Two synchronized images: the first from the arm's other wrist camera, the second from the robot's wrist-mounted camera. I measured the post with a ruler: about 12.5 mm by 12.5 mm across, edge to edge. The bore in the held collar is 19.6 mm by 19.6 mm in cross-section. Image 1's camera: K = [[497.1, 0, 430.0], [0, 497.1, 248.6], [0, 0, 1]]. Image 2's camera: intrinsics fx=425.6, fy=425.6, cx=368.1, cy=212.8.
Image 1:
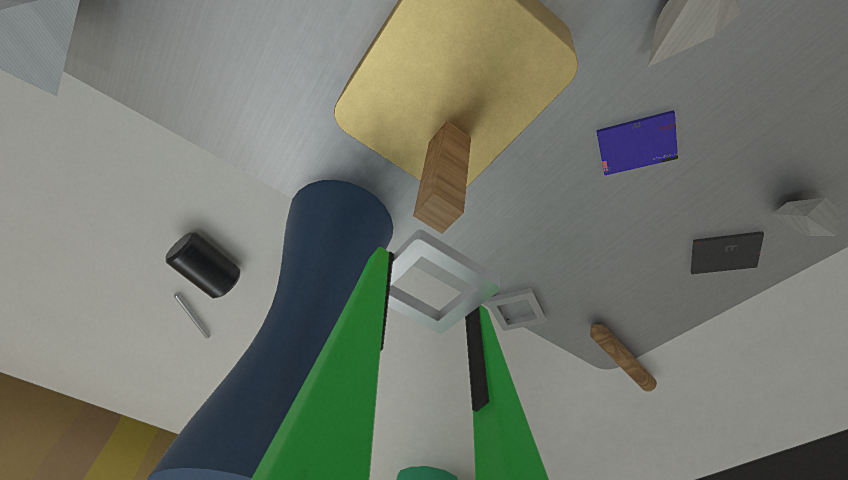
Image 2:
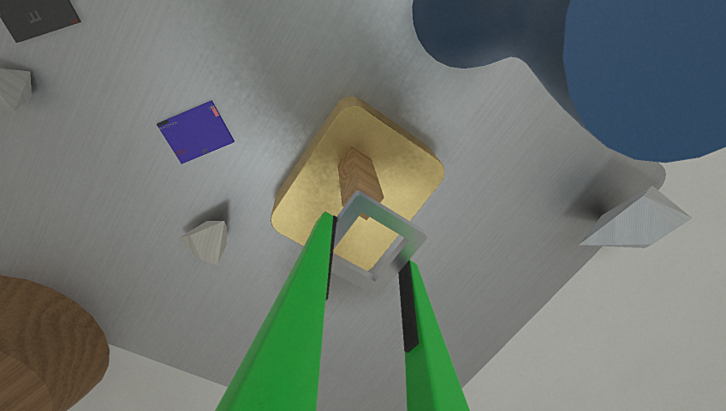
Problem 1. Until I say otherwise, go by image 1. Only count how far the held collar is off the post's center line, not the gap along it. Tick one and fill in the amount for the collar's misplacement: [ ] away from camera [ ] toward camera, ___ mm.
Toward camera, 1.0 mm
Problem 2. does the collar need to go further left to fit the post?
yes
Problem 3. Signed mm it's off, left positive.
-1.2 mm
